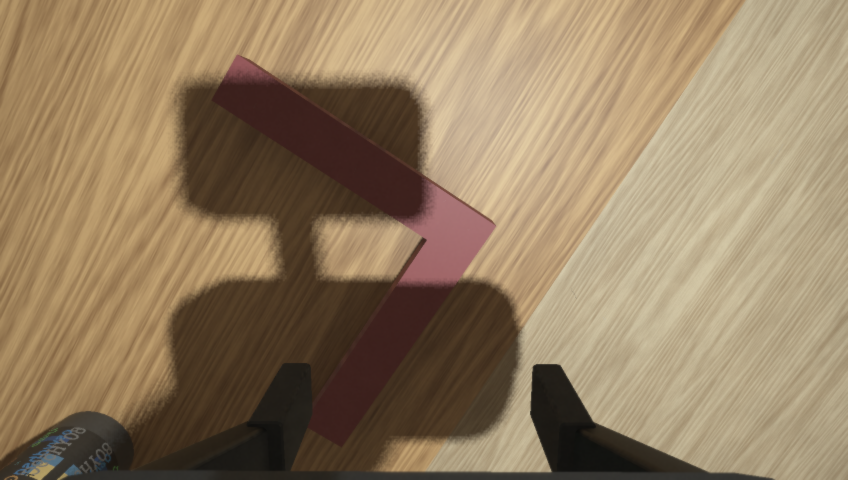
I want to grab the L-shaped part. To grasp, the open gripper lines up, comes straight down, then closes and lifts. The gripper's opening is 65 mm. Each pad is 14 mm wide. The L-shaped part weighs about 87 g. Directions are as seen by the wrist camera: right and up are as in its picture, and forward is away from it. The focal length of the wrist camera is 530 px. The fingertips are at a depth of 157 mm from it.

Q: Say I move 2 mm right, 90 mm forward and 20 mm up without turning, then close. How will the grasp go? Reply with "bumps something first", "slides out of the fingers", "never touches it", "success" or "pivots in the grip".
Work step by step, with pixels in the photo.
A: Open fingertips: (356, 291) and (495, 292)
Their height above the table: 21 mm
Way in: clear.
Between the pads: nothing. They close 4 mm short of it.
Answer: never touches it
